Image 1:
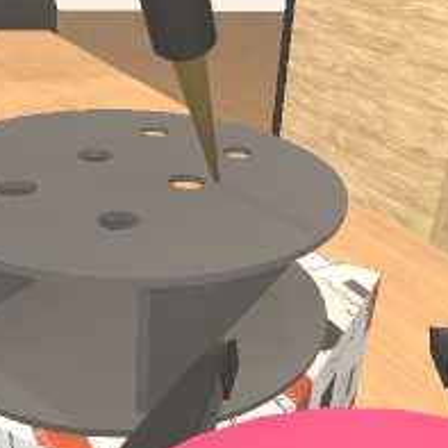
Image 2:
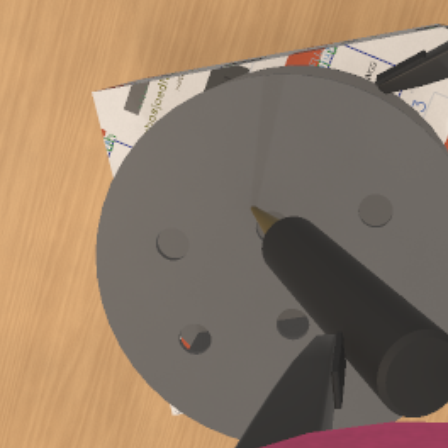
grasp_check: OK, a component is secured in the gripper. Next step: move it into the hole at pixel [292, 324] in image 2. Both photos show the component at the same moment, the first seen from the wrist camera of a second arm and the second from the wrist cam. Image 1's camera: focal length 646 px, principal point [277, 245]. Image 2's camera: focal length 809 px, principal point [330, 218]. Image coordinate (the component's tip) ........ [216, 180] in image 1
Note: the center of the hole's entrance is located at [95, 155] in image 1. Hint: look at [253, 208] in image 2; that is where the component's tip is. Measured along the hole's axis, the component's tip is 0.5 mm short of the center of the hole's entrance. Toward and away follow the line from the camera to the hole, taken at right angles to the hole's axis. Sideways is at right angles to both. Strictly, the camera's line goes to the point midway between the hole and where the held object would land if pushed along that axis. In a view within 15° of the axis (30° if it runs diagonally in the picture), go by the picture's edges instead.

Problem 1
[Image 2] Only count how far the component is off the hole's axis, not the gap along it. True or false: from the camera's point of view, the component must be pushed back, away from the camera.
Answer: True
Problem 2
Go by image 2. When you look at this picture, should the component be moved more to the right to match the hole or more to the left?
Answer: right
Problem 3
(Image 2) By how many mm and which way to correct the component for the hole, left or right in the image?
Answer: 23.3 mm right
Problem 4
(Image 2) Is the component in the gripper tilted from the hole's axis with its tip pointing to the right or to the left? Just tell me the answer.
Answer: left
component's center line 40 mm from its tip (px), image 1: [184, 41]
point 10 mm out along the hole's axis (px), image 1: [94, 120]
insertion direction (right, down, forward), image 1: [-0.11, 0.88, 0.46]
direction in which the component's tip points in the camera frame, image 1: [0.11, 0.70, 0.71]
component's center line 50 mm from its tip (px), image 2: [304, 258]
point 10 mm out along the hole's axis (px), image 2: [288, 337]
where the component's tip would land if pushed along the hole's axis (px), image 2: [253, 208]
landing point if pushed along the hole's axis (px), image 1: [216, 182]
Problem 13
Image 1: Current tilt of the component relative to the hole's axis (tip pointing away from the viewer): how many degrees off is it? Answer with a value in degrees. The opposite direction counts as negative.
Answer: 16
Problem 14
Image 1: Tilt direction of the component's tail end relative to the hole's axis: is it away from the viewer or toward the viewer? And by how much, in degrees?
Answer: toward, 16°
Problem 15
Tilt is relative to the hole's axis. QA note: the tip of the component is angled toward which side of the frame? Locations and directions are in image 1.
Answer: Right
